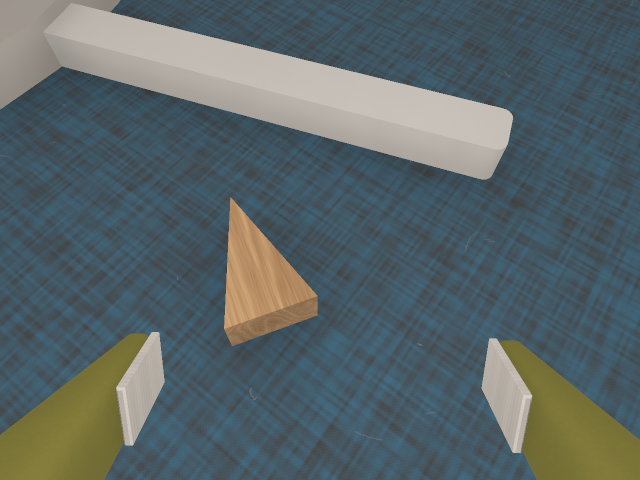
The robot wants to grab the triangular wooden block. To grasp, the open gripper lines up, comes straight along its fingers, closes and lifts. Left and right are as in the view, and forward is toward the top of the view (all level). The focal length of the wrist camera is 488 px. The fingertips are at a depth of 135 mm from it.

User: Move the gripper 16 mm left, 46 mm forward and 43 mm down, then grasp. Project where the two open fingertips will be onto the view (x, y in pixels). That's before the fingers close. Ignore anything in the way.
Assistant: (170, 275) and (393, 279)

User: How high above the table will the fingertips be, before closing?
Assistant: 14 mm

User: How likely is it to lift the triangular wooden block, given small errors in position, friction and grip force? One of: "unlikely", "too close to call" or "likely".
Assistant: likely

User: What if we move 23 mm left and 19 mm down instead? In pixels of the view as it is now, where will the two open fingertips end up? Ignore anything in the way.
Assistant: (104, 374) and (391, 380)

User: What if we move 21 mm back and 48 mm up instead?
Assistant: (65, 399) and (590, 409)

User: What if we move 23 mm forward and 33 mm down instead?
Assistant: (198, 320) and (446, 324)

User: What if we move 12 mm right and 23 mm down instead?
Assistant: (219, 378) and (500, 383)

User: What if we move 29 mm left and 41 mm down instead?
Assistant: (112, 391) and (367, 396)

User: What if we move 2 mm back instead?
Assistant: (160, 363) and (484, 369)

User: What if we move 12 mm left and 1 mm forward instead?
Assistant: (118, 353) and (439, 359)
